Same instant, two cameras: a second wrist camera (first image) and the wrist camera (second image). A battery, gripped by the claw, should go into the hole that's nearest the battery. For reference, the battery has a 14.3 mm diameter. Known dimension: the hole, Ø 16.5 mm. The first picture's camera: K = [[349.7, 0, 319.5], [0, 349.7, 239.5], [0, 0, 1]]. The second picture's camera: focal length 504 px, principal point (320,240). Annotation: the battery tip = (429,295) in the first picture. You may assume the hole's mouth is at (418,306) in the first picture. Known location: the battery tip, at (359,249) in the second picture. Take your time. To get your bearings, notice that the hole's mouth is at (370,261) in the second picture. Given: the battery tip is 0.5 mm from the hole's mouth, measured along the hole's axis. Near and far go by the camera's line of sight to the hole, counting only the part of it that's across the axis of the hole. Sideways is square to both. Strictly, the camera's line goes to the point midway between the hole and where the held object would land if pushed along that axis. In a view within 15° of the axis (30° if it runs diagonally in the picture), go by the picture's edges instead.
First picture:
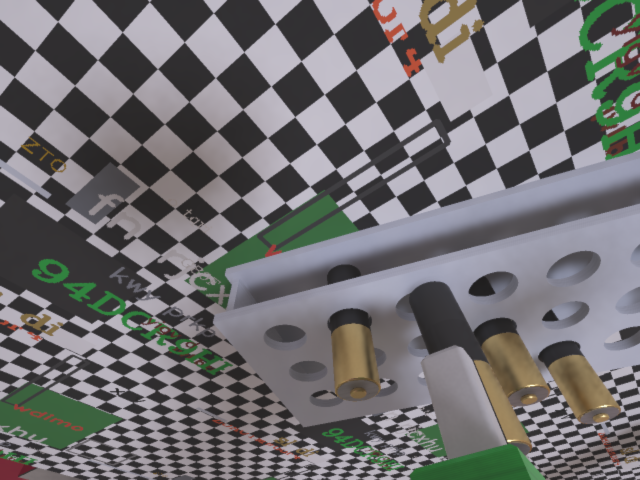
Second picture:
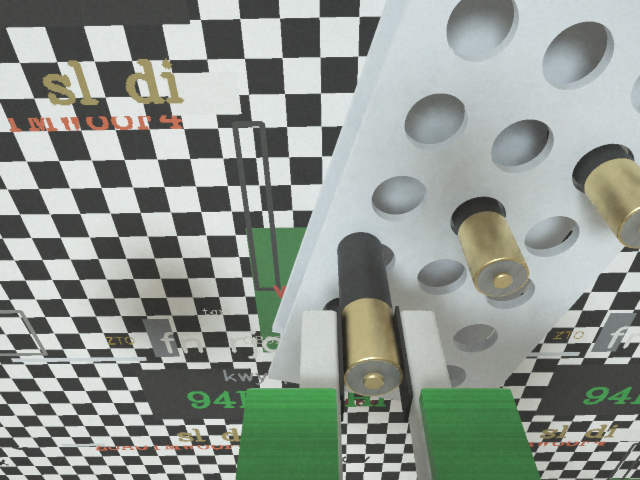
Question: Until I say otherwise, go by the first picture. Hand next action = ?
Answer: Tilt the battery's tail end 3° left, pivoting on its tip. Shift the battery 4.6 mm left and 4.8 mm away from the camera. Then push it straight in.
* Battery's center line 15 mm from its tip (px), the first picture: (445,331)
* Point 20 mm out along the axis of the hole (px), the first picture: (435,356)
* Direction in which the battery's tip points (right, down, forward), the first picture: [-0.08, -0.61, 0.79]
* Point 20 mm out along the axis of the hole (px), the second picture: (375,307)
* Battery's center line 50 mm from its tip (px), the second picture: (373,378)
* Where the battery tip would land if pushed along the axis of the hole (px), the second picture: (359,248)
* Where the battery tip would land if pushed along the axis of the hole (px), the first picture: (428,294)
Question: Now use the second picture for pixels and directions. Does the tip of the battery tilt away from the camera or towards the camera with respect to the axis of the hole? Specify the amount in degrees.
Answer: Away, 3°
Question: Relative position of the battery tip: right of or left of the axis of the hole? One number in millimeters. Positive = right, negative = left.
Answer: -2.9
